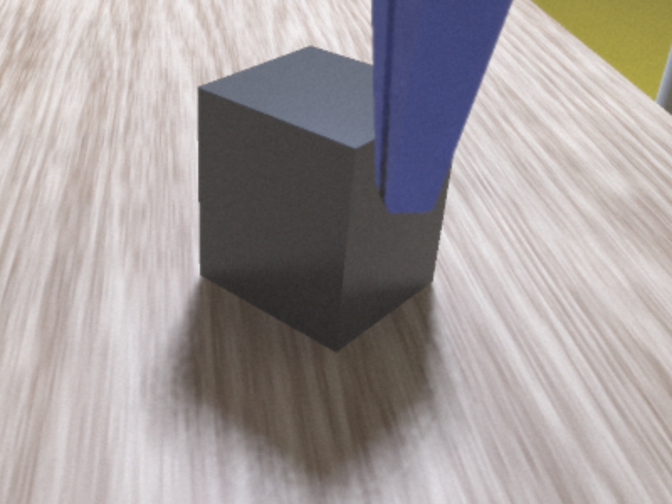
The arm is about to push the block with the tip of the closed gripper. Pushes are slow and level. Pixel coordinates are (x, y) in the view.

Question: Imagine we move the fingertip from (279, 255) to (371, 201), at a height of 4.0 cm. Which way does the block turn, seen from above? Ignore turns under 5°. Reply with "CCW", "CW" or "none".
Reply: CCW
